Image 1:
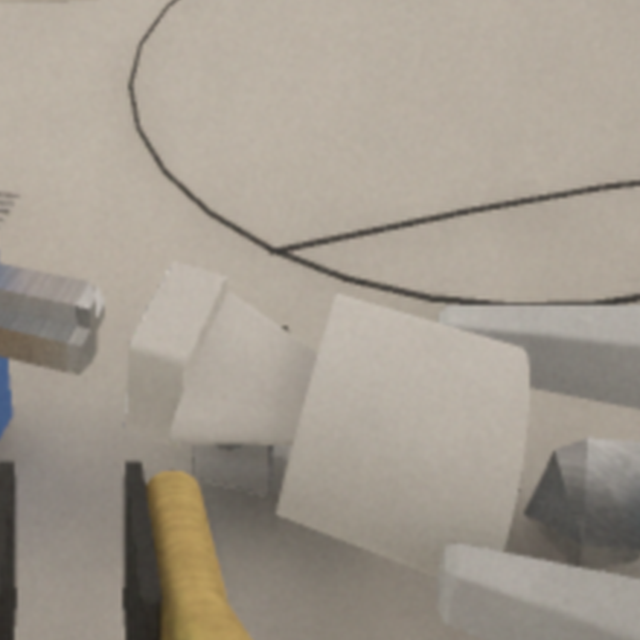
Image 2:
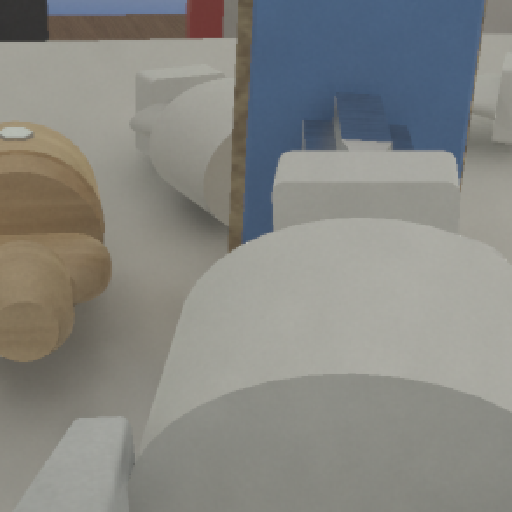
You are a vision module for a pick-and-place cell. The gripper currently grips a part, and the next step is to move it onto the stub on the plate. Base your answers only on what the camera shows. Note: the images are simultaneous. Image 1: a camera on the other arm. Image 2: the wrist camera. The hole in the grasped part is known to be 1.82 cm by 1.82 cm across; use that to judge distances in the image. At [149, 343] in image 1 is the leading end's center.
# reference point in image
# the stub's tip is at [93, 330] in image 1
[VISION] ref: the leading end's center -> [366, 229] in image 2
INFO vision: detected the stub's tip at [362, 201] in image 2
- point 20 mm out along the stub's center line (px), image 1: [194, 353]
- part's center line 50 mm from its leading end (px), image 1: [426, 437]
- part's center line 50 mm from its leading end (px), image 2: [357, 445]
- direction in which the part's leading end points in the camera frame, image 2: [0.10, -0.51, 0.86]
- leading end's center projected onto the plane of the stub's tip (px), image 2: [361, 201]
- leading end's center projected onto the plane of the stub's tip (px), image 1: [93, 331]
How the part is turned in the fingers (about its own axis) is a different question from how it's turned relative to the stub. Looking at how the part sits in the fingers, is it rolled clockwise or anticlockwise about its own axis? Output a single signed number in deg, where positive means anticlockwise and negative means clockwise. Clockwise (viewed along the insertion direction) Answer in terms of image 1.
0
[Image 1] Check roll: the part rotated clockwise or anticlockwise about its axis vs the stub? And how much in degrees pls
anticlockwise, 5°
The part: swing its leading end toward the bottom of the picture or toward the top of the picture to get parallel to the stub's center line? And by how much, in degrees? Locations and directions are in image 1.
down, 6°
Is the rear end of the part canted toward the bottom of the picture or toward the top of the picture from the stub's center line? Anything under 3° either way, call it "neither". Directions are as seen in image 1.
down
